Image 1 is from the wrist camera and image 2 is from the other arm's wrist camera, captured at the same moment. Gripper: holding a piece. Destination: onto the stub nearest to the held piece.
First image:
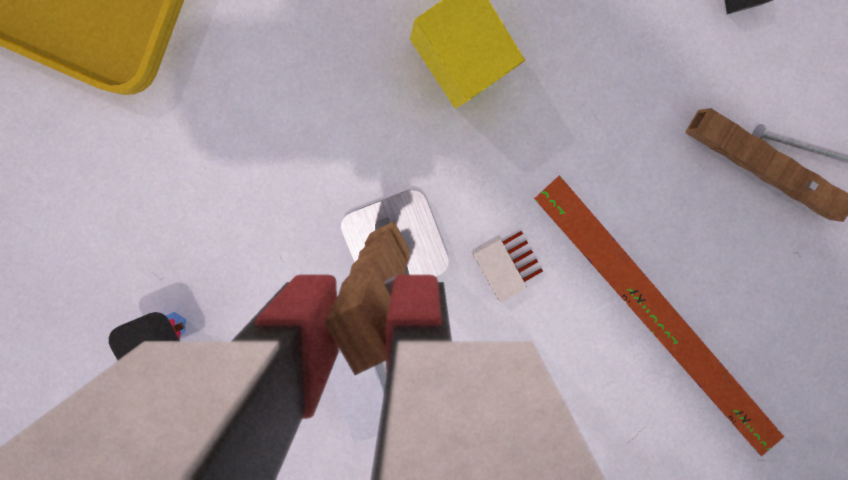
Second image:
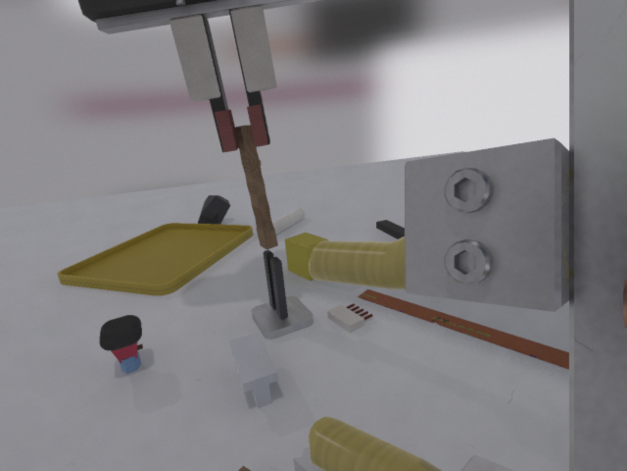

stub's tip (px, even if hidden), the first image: [385, 246]
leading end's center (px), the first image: [389, 242]
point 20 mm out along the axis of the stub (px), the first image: [386, 257]
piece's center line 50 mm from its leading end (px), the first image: [376, 283]
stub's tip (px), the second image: [268, 251]
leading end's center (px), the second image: [269, 245]
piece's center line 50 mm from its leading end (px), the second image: [254, 180]
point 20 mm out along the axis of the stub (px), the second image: [264, 225]
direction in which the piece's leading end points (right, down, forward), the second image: [0.15, 0.92, 0.37]
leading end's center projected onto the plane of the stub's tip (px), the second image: [269, 250]
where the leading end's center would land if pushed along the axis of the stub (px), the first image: [389, 240]
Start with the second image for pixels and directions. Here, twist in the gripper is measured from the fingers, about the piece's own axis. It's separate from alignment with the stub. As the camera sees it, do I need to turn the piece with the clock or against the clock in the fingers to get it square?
with
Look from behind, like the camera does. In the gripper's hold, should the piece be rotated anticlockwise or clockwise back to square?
It should be rotated clockwise by 27 degrees.
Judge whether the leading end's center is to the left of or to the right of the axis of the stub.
right
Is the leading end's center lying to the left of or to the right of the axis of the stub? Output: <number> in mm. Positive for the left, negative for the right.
-1.4
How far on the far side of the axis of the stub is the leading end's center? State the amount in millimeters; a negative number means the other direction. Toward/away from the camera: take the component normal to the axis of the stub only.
1.7
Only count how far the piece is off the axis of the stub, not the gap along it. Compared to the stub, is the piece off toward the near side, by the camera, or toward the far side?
Toward the far side, 1.7 mm.
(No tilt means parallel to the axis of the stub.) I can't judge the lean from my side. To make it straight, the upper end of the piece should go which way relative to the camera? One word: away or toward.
away
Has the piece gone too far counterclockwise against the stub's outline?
Yes
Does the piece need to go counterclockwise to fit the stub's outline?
No
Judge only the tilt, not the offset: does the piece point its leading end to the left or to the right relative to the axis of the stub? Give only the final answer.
right
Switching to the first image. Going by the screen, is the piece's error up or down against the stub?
The error is up on the screen.
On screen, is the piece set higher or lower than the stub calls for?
higher
